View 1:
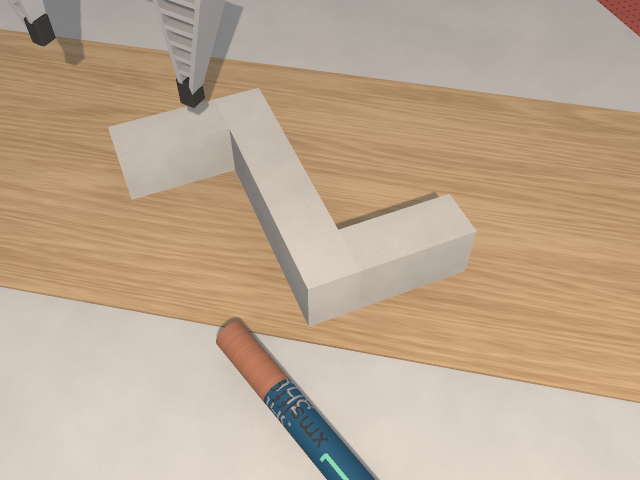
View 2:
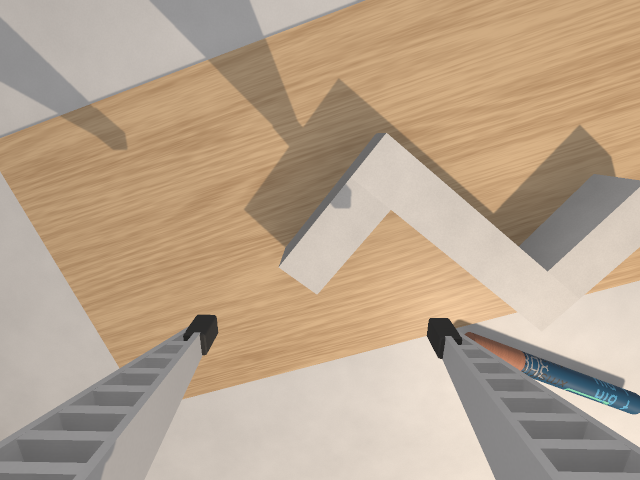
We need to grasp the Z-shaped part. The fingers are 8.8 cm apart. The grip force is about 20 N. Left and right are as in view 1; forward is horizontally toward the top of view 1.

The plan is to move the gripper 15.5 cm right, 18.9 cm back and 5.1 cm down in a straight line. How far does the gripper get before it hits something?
All the way
